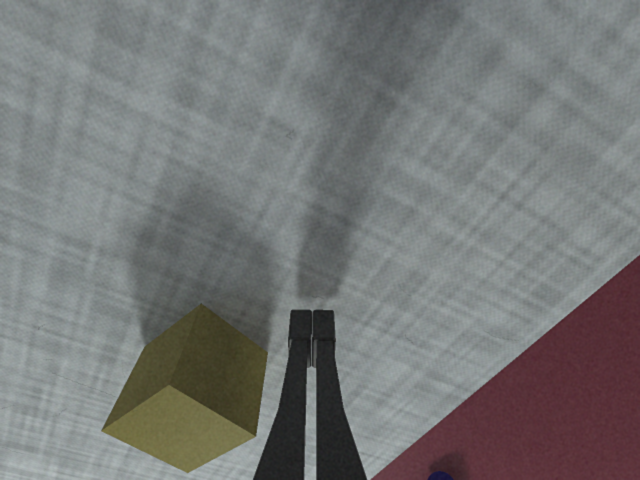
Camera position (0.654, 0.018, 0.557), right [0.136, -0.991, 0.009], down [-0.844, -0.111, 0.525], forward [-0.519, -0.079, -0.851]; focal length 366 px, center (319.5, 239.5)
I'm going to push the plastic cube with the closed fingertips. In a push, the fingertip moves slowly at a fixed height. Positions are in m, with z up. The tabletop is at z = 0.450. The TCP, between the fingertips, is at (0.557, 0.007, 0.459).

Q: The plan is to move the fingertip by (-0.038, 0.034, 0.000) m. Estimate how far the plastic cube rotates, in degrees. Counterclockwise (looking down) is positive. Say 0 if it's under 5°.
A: -48
